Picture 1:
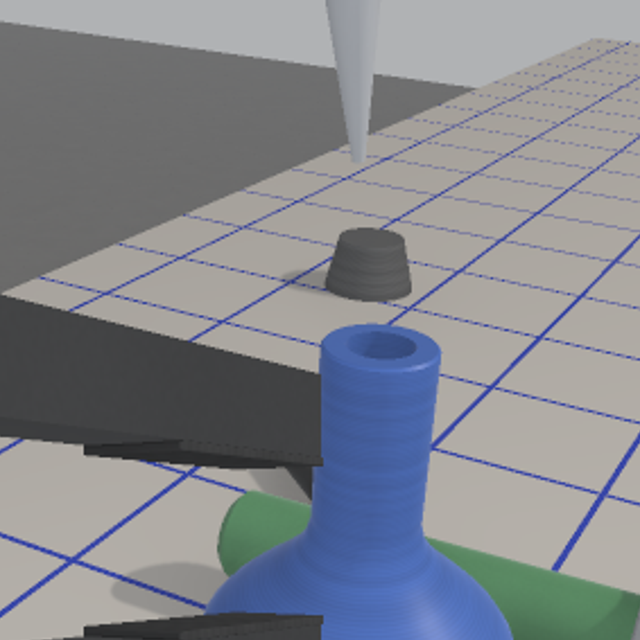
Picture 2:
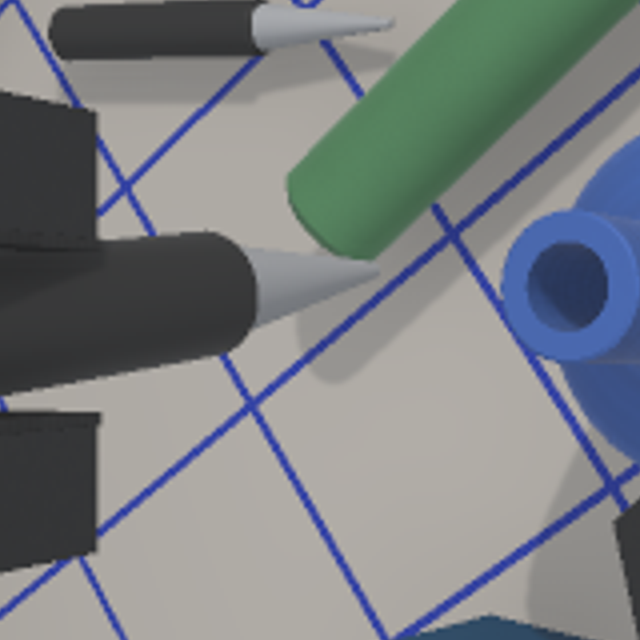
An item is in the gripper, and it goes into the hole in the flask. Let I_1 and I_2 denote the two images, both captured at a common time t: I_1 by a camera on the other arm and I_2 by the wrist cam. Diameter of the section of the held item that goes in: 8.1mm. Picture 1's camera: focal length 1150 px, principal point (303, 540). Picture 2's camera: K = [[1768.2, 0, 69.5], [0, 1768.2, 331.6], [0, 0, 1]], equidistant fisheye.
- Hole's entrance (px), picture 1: (381, 345)
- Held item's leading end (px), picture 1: (358, 161)
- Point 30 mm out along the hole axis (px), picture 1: (402, 97)
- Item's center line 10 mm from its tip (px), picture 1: (355, 77)
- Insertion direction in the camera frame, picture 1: [-0.04, 0.85, 0.53]
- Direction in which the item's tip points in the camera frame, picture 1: [0.06, 0.82, 0.56]
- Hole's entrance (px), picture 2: (567, 286)
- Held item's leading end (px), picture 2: (372, 270)
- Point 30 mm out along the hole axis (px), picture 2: (422, 275)
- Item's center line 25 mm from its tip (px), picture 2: (214, 292)
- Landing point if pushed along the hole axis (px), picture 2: (472, 278)
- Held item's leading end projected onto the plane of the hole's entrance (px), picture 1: (348, 315)
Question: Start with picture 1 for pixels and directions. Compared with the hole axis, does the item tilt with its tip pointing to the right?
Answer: Yes
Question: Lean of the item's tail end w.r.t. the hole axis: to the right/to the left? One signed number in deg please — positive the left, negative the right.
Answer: 6
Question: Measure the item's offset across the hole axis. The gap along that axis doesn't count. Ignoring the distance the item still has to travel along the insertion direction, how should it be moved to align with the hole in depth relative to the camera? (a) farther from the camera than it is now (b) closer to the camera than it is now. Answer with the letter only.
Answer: b
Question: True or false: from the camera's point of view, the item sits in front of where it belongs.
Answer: False
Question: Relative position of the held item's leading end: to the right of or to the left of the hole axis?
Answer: Left
